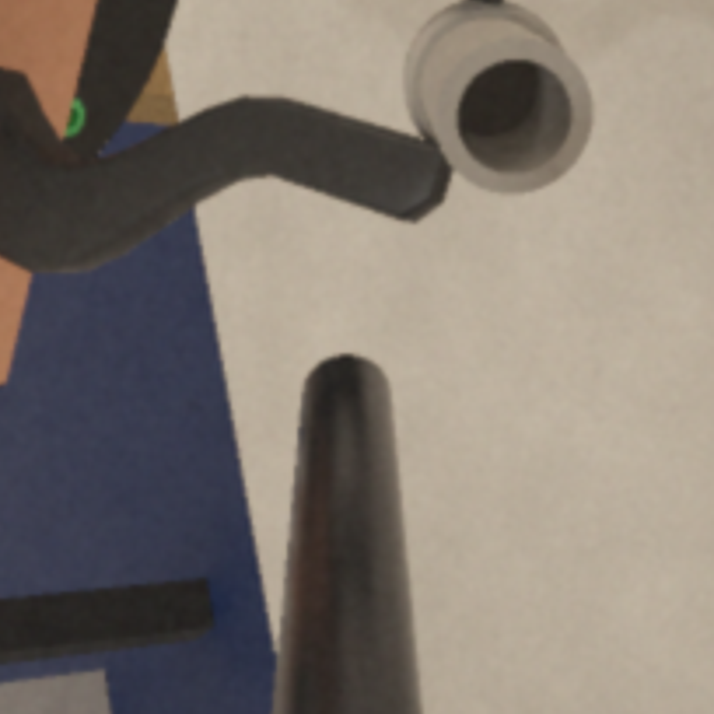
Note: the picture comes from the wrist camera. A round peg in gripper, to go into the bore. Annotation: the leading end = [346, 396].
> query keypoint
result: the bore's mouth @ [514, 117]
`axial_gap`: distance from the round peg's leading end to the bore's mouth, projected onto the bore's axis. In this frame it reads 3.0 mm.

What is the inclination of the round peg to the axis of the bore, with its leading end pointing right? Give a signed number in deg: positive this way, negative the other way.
0
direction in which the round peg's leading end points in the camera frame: [0.01, -0.29, 0.96]

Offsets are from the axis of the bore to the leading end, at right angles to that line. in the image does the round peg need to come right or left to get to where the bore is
right

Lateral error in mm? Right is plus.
-17.3 mm
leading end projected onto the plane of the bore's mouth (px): [346, 382]
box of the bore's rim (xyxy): [456, 58, 572, 174]
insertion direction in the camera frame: [0.01, -0.29, 0.96]
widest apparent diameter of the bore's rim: 118 px
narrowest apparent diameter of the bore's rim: 112 px
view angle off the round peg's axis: 21°
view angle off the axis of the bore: 11°

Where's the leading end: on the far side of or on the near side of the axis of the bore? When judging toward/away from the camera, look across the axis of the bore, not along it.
far side
